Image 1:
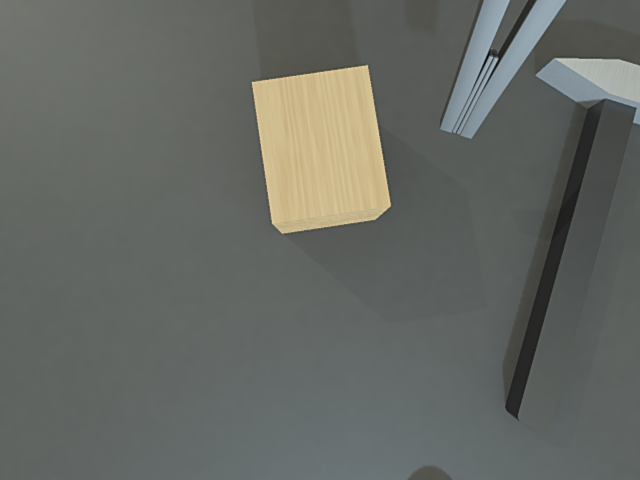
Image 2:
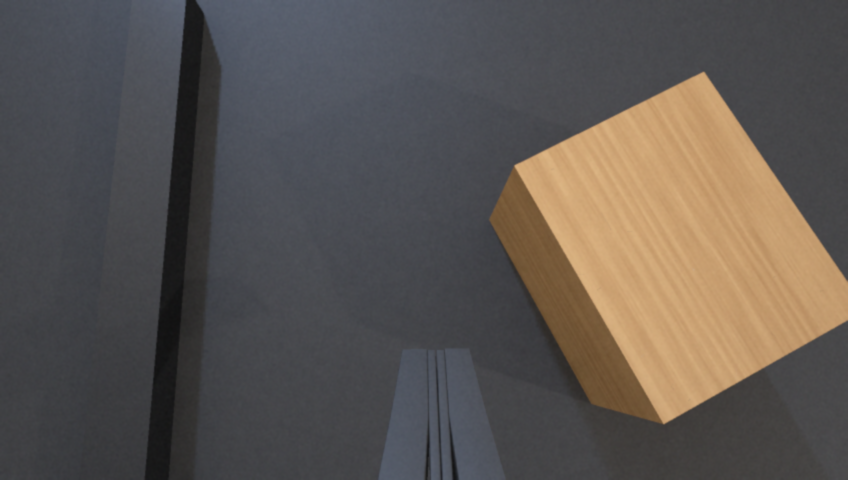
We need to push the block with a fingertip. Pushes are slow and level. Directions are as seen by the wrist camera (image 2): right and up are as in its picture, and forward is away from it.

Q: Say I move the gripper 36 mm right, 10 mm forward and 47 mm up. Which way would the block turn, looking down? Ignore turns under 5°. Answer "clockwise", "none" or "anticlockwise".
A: clockwise

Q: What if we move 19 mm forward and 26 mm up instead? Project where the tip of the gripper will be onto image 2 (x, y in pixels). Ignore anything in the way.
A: (434, 253)

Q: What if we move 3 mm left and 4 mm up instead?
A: (423, 346)
